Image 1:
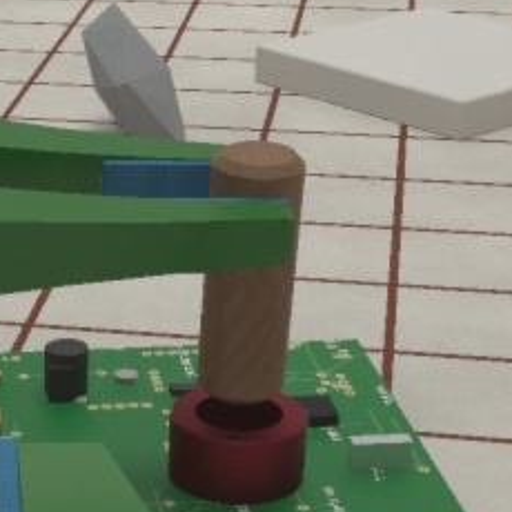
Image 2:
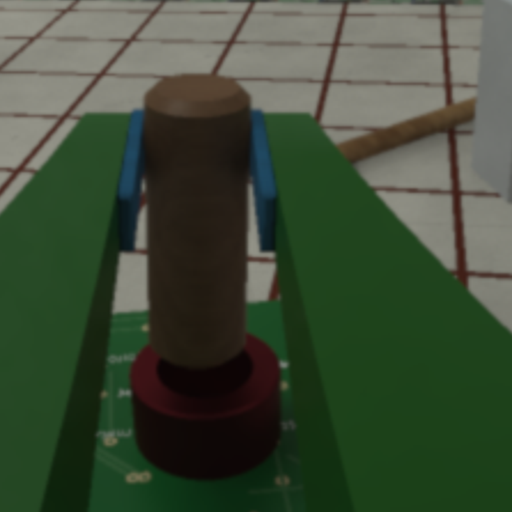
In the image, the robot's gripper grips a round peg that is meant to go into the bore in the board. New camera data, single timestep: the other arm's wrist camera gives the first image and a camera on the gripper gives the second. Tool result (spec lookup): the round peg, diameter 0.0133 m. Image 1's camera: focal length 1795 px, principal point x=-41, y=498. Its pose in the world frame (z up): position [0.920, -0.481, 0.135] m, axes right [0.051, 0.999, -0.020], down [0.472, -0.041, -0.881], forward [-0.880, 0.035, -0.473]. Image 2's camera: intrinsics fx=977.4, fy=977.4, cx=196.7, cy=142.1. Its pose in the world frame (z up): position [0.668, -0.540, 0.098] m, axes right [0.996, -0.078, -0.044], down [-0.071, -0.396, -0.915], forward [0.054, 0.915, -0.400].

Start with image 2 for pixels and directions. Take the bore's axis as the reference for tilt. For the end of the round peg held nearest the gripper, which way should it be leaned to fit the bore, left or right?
left
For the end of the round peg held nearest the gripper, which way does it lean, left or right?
right
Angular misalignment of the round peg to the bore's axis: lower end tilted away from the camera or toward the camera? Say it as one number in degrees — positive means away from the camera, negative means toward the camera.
-0.9
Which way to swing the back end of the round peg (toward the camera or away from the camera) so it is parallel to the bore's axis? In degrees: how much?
Toward, 0.9 deg
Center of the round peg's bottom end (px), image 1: x=239, y=388
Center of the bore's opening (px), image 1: x=238, y=411
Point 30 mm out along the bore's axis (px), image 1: x=250, y=225
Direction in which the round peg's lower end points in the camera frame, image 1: [0.00, 0.86, 0.51]
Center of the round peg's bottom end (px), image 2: x=197, y=345
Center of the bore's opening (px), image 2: x=204, y=366
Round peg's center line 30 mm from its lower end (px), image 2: x=197, y=143
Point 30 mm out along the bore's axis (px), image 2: x=195, y=170
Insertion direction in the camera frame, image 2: [0.04, 0.92, 0.40]
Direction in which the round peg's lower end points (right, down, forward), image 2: [0.00, 0.92, 0.38]
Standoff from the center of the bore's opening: 4 mm
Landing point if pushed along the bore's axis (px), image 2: x=198, y=367
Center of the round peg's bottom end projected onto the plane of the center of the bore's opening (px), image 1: x=238, y=409
